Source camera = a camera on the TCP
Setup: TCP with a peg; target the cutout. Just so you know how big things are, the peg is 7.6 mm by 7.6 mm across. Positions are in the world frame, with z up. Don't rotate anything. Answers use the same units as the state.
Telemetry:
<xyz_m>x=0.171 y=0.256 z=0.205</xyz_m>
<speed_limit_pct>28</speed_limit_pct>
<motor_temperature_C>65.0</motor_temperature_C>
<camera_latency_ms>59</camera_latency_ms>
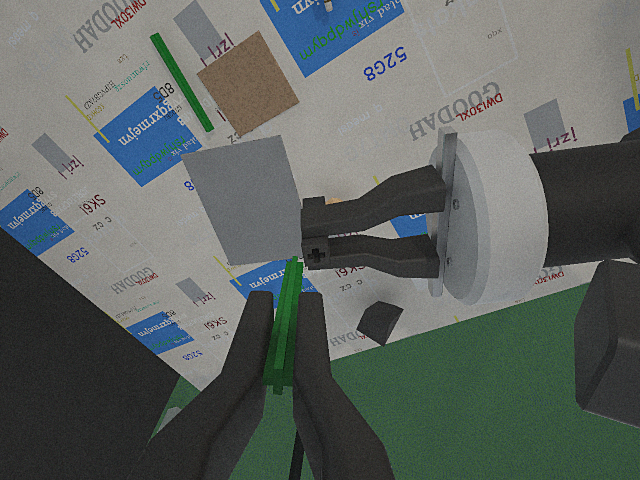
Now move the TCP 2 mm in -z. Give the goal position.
x=0.171 y=0.256 z=0.203
